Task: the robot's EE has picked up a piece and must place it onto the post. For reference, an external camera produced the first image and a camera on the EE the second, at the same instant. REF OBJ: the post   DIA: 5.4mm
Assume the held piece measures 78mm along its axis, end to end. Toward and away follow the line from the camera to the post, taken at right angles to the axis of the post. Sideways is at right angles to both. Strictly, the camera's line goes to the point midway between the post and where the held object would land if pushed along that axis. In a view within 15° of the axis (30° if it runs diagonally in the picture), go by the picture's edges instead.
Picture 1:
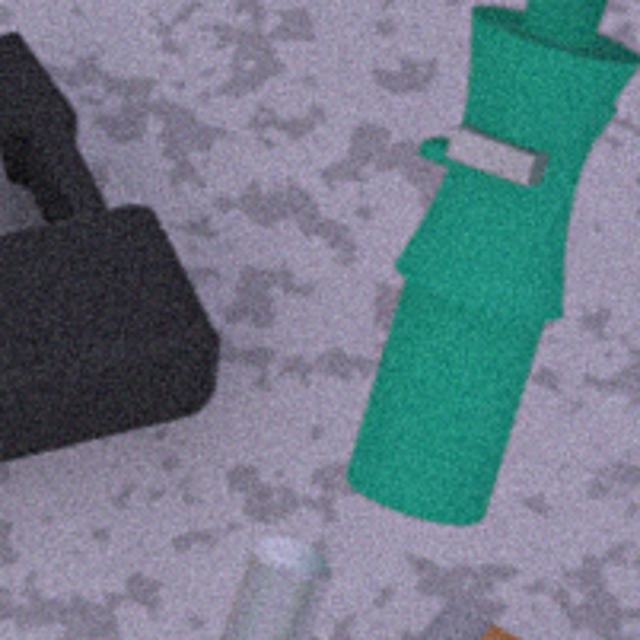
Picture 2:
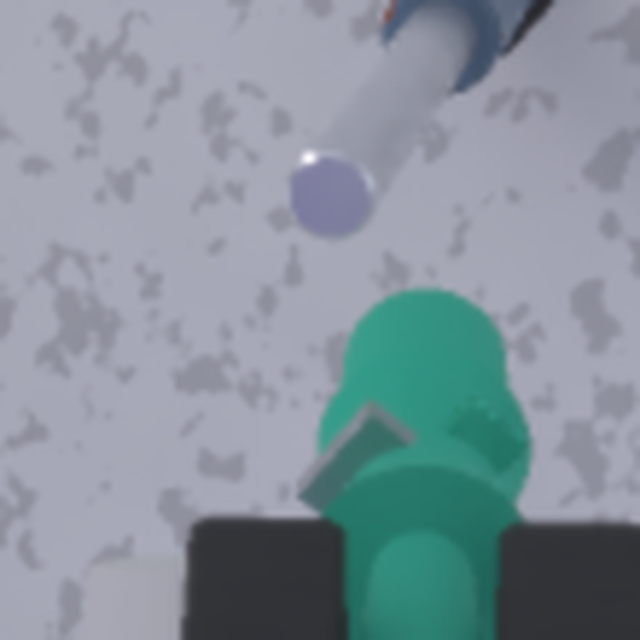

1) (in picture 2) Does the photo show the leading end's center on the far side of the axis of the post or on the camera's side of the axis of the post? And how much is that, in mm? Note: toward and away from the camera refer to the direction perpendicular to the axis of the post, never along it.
5.1 mm to the far side
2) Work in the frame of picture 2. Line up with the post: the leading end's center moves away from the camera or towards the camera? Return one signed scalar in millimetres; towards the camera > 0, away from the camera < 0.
5.1
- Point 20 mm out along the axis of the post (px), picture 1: (393,279)
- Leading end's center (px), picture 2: (425,364)
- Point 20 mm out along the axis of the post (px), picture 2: (262,293)
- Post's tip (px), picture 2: (329,197)
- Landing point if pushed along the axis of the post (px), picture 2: (431,350)
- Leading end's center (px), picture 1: (413,500)
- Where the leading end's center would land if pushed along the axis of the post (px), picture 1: (400,537)
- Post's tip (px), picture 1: (294,555)
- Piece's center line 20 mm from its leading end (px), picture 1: (501,213)
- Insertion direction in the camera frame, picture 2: [0.13, -0.30, 0.95]
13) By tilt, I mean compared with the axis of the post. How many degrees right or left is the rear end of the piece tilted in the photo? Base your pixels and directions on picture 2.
7° right.
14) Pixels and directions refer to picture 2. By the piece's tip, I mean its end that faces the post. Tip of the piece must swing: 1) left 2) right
2
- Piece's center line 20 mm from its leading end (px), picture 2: (423,486)
